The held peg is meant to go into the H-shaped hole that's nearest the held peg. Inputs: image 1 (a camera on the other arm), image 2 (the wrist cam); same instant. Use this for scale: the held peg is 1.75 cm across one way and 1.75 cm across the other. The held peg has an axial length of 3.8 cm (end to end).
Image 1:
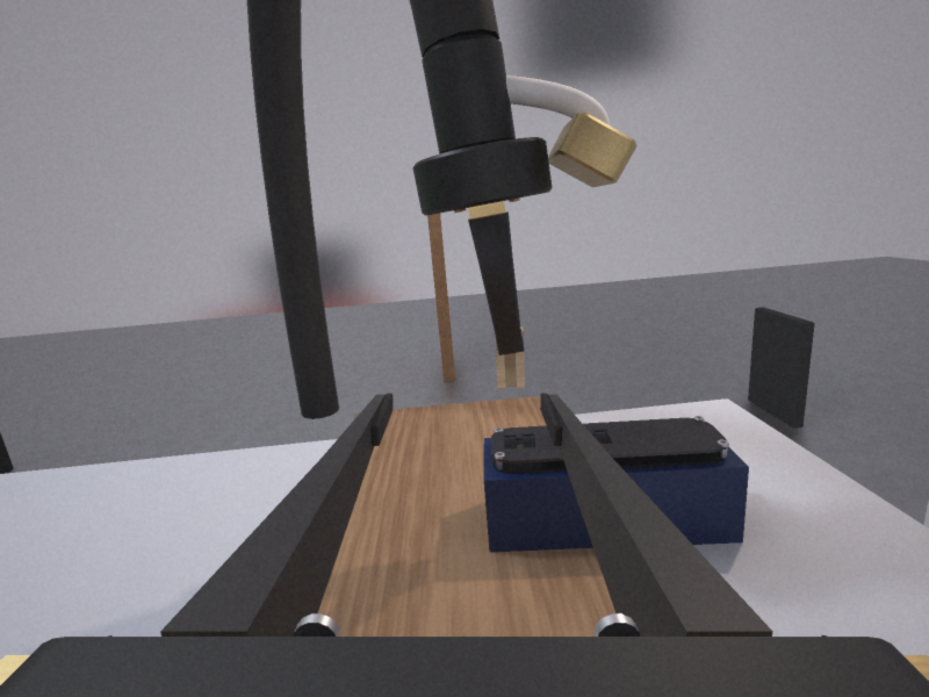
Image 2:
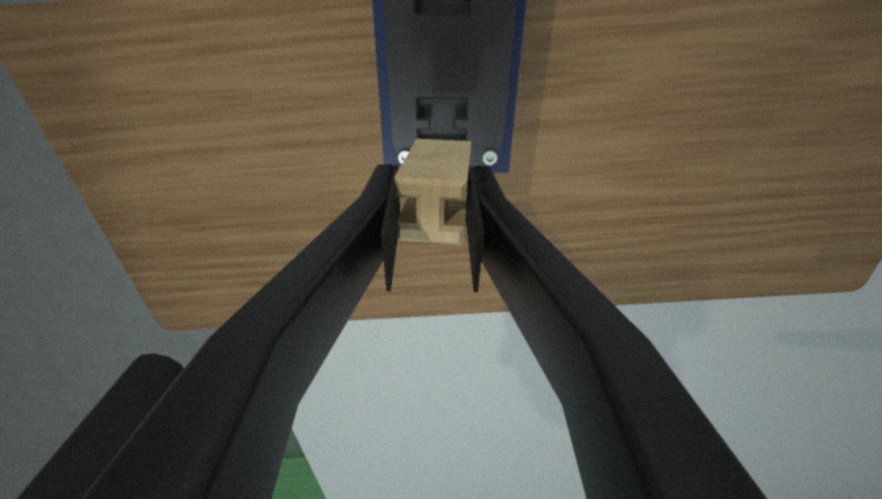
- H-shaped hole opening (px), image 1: (519, 440)
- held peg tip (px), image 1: (510, 386)
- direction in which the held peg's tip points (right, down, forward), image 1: [0.05, 0.98, 0.17]
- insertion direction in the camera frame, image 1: [0.08, 0.96, 0.27]
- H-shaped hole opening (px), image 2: (441, 124)
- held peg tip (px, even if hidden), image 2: (443, 165)
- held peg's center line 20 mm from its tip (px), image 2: (437, 187)
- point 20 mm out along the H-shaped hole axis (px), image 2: (442, 138)
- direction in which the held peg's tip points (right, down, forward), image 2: [0.09, -0.50, 0.86]
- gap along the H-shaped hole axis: 39.4 mm
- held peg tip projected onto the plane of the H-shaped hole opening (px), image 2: (441, 133)
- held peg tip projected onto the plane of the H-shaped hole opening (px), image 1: (514, 441)

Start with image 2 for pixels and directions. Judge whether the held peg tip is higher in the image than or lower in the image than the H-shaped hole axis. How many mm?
3.7 mm lower

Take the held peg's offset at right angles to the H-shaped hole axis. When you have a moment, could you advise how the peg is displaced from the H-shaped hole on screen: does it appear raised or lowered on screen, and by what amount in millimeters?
Lowered, 3.7 mm

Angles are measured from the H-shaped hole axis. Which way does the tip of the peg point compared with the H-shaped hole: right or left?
Right
